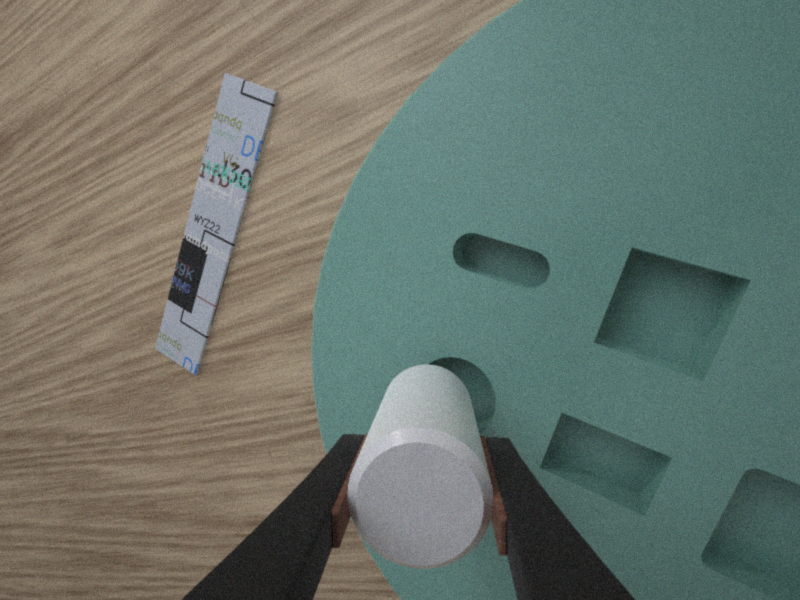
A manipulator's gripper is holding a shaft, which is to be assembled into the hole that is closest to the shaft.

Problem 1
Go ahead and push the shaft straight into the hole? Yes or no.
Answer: No. Tilt the shaft's rear end 16.8° left and 2.5° down in the image, pivoting on its tip. Move the shaft 5.4 mm right. Then push it straight in.
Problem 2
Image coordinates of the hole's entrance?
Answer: (453, 398)
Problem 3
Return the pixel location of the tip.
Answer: (427, 406)
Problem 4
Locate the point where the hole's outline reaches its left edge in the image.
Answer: (413, 393)
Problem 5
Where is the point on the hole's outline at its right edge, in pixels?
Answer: (495, 403)
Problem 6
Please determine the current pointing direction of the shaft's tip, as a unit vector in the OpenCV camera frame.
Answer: [0.09, -0.07, 0.99]
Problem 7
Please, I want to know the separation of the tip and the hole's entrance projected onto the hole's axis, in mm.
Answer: 7.9 mm
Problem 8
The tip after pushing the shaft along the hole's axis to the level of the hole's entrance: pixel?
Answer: (435, 397)
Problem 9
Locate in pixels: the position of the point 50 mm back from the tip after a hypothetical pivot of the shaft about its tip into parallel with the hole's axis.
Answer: (336, 501)
